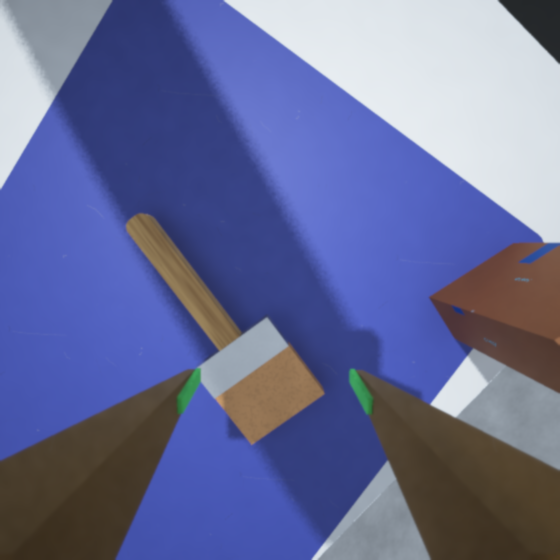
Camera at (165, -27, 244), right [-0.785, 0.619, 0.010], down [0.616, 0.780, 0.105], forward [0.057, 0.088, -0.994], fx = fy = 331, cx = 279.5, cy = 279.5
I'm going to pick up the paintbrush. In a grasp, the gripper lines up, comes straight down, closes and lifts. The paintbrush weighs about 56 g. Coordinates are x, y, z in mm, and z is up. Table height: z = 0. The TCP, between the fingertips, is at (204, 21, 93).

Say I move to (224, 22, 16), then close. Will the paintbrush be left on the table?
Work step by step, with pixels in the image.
Open fingertips: (204, 351) and (303, 351)
Their height above the table: 16 mm
Way in: clear.
Between the pads: nothing. They close 3 mm short of it.
Answer: Yes

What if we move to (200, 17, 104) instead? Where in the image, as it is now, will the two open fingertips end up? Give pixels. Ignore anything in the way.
(198, 372) and (357, 373)

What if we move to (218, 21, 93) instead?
(178, 392) and (325, 393)
